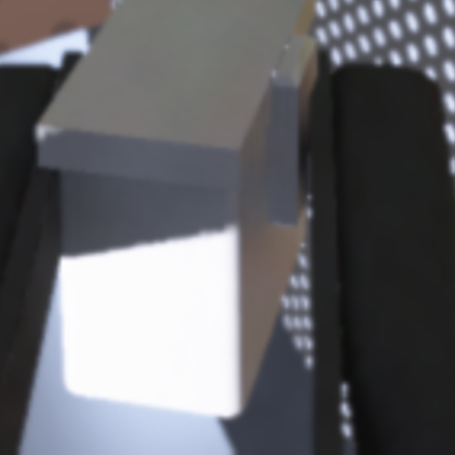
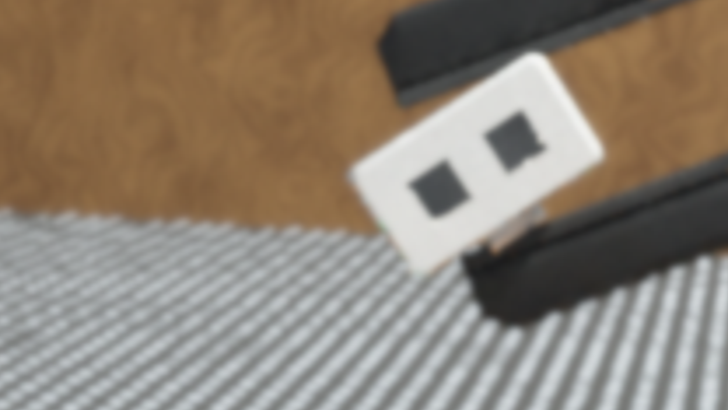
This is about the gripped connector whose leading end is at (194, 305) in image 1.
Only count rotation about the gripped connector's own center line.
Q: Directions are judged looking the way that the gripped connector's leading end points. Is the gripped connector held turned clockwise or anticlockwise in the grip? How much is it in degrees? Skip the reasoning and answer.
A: Clockwise, 12 degrees

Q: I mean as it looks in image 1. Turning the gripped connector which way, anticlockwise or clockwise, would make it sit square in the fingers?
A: Anticlockwise

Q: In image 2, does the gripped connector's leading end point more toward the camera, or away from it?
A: Toward

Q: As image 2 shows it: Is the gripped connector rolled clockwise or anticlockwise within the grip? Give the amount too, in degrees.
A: Anticlockwise, 12 degrees

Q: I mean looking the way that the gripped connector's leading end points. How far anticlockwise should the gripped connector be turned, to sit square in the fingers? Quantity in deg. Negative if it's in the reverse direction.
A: 12
